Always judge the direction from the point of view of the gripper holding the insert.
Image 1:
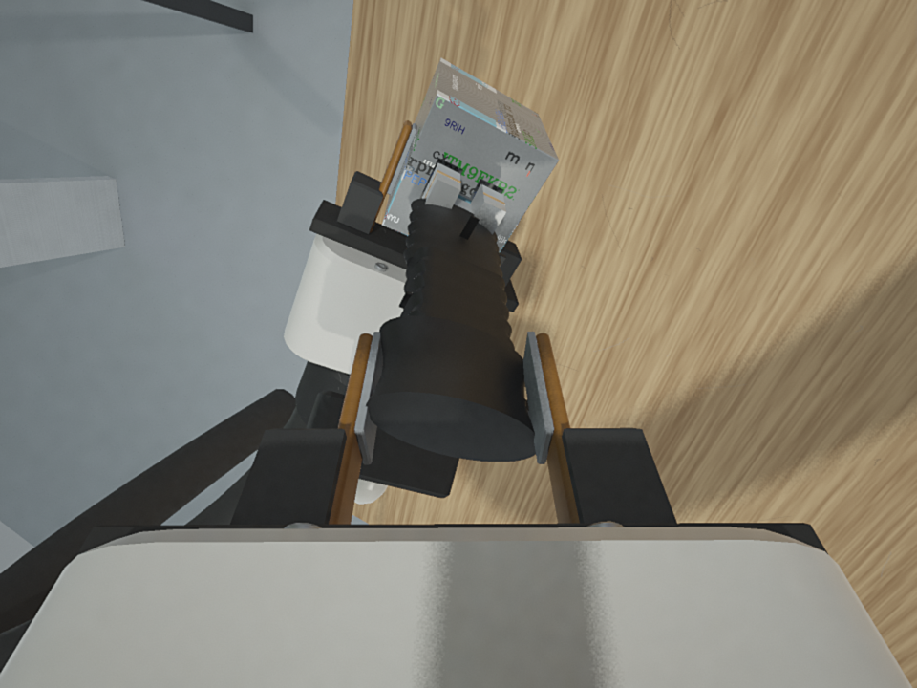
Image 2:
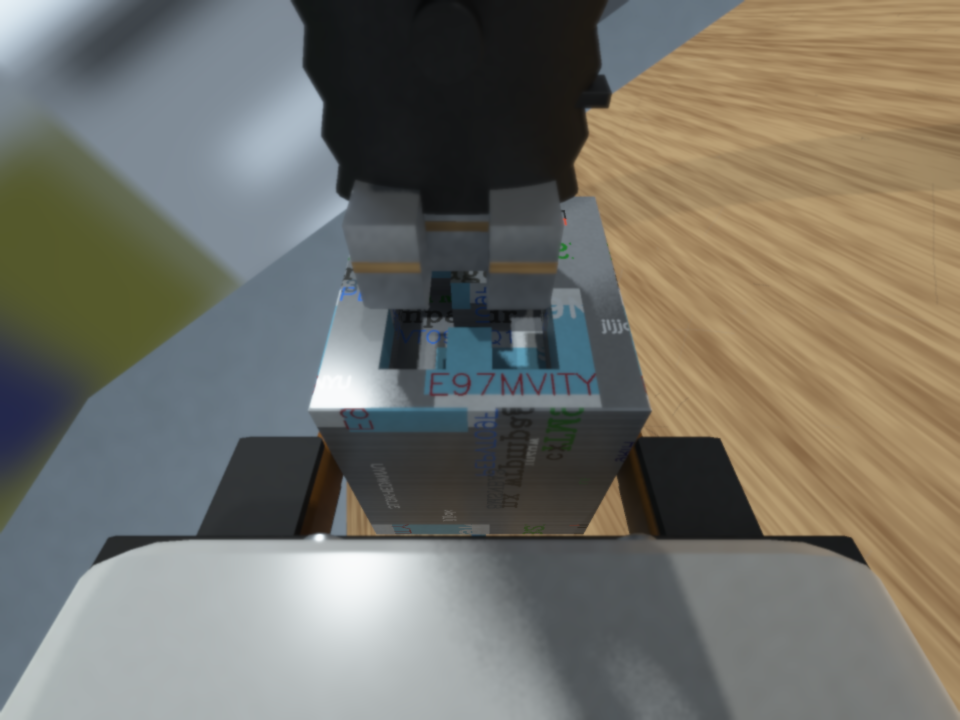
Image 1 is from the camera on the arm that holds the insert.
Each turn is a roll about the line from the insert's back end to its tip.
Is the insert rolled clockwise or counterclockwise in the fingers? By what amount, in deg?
26° clockwise
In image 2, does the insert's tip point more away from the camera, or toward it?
Away
